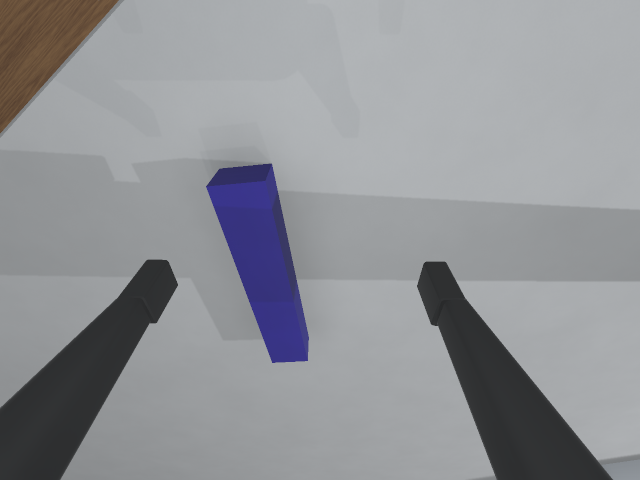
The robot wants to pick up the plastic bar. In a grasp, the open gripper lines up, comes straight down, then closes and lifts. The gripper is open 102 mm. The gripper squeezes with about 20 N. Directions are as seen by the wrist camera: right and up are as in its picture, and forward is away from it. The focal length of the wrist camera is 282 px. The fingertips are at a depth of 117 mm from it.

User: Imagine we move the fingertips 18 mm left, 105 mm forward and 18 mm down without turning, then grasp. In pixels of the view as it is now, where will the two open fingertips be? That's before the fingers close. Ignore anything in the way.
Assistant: [220, 280] and [350, 281]

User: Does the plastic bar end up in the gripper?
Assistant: Yes

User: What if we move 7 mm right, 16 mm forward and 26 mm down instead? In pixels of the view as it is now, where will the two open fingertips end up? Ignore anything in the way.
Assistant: [207, 322] and [423, 324]

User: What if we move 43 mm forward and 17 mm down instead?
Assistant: [213, 293] and [393, 295]

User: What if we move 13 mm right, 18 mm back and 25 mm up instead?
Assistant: [184, 208] and [475, 210]

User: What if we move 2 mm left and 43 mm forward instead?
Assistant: [210, 264] and [389, 265]

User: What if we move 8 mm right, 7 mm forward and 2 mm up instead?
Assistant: [200, 266] and [432, 267]

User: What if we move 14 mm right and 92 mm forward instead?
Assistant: [257, 258] and [394, 259]

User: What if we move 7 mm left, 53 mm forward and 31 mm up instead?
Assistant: [208, 211] and [377, 212]

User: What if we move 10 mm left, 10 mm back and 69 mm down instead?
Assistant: [134, 455] and [401, 458]
